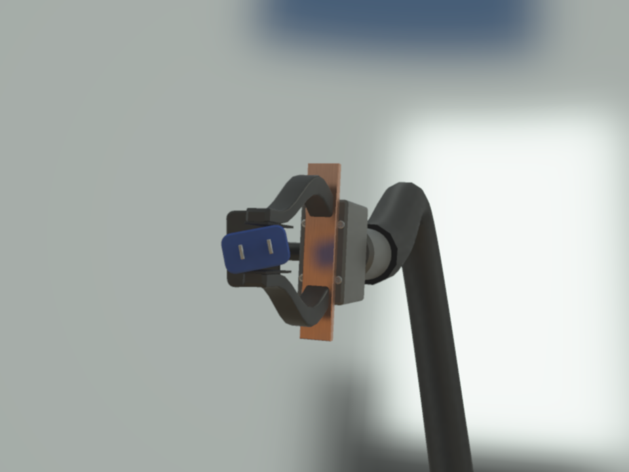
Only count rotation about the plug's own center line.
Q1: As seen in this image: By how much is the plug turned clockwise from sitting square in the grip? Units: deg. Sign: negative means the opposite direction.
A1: -14

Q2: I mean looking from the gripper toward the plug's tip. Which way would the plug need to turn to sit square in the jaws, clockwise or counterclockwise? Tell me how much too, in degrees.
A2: counterclockwise, 14°

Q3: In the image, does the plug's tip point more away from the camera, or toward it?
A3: toward
